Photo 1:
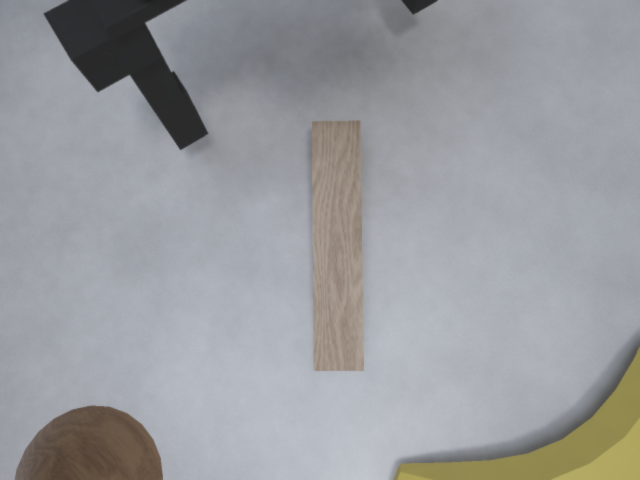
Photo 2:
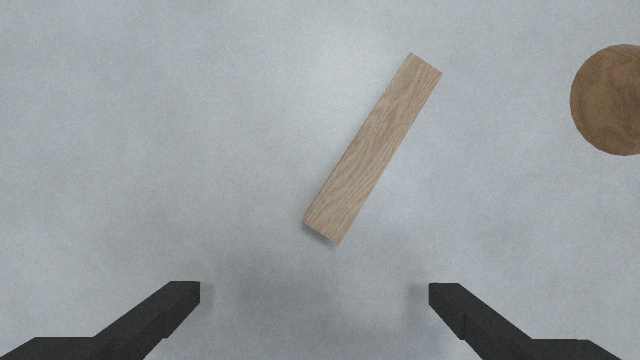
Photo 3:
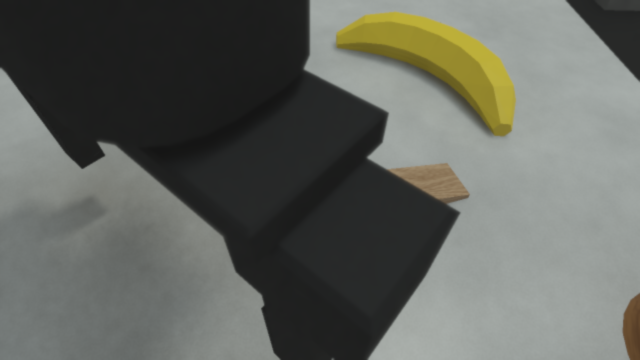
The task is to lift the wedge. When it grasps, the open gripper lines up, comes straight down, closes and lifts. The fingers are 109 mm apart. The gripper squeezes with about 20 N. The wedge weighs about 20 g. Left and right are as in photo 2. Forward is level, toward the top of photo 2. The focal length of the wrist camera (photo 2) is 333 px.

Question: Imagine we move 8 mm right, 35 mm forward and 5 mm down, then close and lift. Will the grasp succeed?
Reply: No
